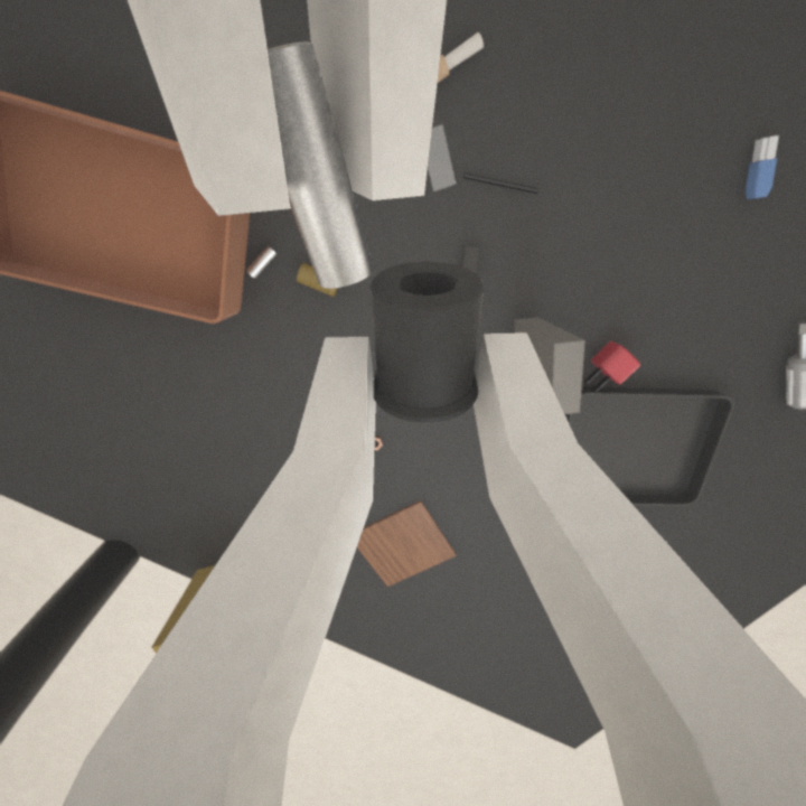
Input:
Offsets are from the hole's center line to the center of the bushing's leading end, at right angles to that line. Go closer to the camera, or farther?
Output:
Farther.

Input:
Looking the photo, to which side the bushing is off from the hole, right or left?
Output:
Left

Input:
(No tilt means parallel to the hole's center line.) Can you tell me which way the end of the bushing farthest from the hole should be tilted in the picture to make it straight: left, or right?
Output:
Right
